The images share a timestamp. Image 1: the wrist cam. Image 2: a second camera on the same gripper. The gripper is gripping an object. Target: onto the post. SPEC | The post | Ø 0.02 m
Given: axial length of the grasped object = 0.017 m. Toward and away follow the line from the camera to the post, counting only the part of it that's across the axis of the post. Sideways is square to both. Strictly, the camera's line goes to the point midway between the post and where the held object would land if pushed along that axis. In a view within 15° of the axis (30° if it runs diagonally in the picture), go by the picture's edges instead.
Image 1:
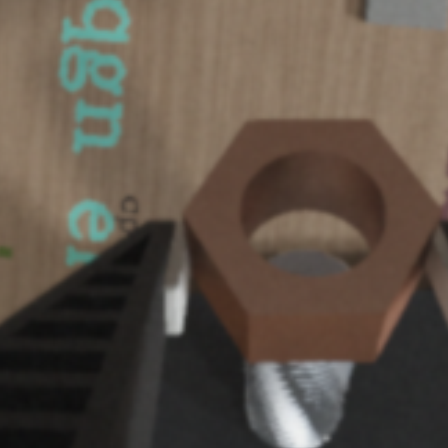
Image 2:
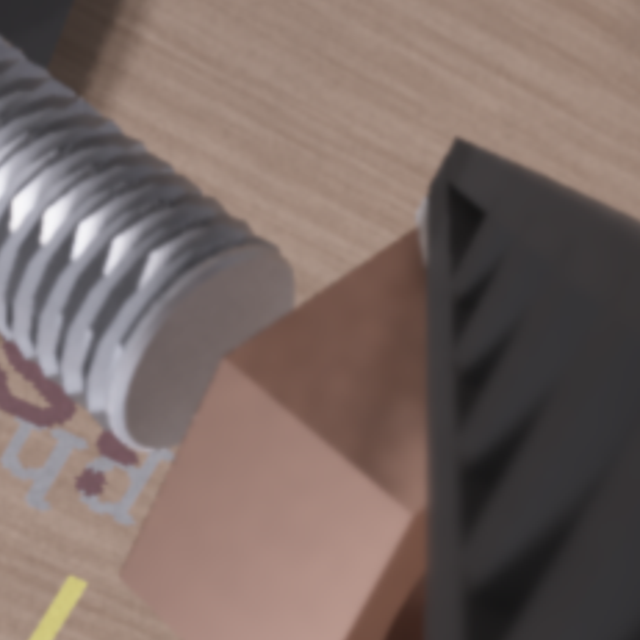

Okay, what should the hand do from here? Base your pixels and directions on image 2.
It's lined up and straight, so slide it straight on.
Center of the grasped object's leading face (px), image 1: [307, 268]
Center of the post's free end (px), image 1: [304, 298]
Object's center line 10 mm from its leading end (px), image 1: [311, 236]
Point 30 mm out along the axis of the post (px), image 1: [314, 202]
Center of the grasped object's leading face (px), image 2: [307, 435]
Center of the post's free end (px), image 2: [212, 355]
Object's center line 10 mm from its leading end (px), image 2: [404, 517]
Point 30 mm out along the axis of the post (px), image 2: [503, 600]
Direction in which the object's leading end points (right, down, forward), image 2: [-0.69, -0.55, 0.47]
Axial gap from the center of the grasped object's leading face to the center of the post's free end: 10.6 mm
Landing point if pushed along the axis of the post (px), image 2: [212, 355]
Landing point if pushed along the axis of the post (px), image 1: [304, 298]
